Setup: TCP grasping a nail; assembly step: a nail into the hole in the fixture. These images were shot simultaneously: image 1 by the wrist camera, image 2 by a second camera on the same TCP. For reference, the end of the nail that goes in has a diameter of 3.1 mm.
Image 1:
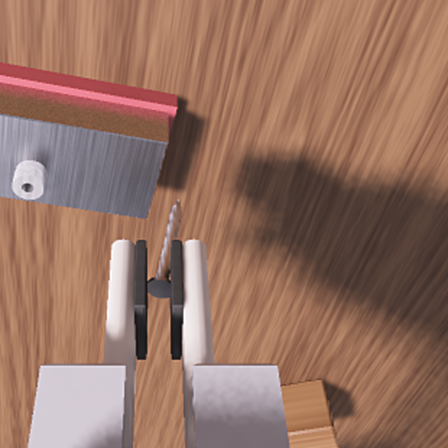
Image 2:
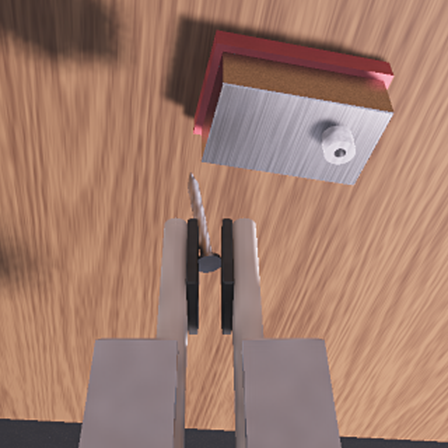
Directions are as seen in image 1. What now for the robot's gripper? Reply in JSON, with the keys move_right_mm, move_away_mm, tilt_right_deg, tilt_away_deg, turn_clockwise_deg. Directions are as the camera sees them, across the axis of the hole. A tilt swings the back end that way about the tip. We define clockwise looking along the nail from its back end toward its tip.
{"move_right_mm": -41.8, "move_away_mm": 7.0, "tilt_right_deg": 9, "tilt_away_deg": -1, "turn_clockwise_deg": 0}
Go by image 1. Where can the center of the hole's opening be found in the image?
(27, 187)
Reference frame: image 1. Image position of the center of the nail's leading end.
(178, 200)
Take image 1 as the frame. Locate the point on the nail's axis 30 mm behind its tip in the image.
(161, 283)
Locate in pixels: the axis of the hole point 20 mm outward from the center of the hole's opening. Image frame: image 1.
(15, 238)
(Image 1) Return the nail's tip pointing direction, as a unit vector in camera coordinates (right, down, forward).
[0.16, -0.66, 0.73]
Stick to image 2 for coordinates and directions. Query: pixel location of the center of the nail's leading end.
(190, 173)
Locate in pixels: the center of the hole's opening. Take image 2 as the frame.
(339, 153)
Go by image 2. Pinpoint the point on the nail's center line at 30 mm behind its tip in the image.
(207, 258)
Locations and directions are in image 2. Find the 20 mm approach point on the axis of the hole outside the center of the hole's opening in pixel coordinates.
(351, 205)
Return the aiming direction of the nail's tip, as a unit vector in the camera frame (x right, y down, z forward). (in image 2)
[-0.16, -0.71, 0.69]
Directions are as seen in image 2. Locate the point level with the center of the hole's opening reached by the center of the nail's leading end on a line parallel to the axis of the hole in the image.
(191, 156)
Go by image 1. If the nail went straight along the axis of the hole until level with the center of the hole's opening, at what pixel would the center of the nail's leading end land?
(178, 184)
